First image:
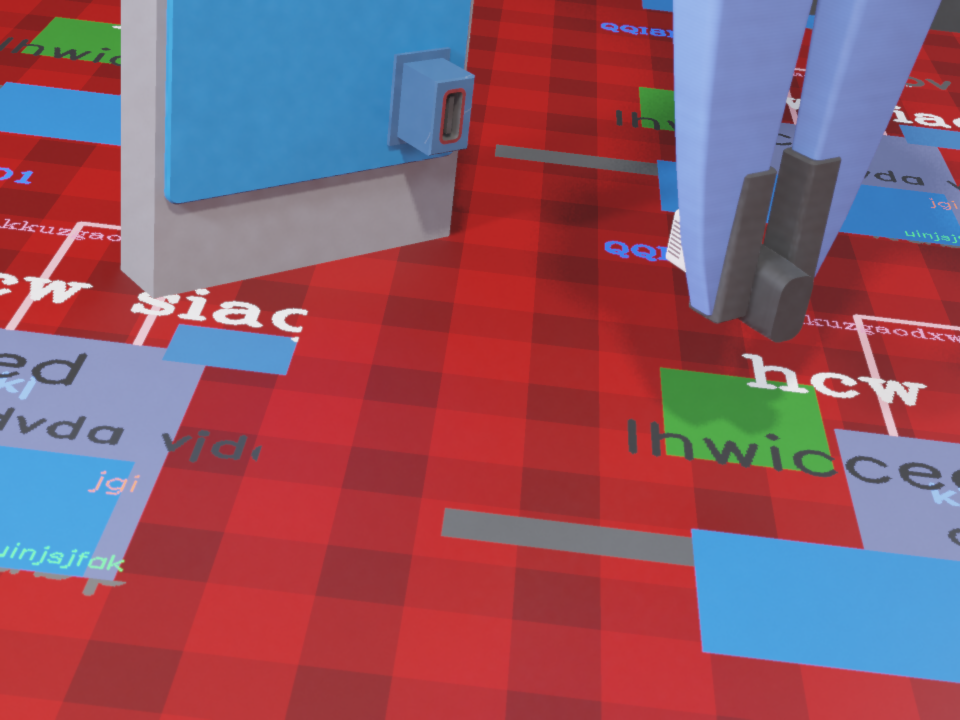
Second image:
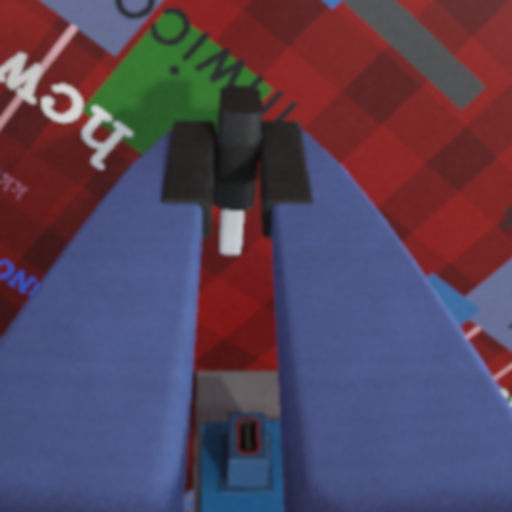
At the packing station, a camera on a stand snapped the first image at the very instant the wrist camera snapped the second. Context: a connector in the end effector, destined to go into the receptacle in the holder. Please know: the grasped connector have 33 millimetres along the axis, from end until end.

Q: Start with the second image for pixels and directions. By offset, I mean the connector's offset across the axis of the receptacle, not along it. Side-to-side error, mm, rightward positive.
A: -5.8 mm

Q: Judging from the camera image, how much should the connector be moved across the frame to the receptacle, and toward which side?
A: 5.8 mm toward the right

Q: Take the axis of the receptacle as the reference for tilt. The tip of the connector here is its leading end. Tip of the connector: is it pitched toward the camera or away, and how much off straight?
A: Toward, 2°

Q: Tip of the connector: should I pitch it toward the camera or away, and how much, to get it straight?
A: Away, 2°

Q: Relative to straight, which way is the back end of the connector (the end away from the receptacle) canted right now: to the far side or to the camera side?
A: Far side

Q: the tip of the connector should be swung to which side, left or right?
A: right
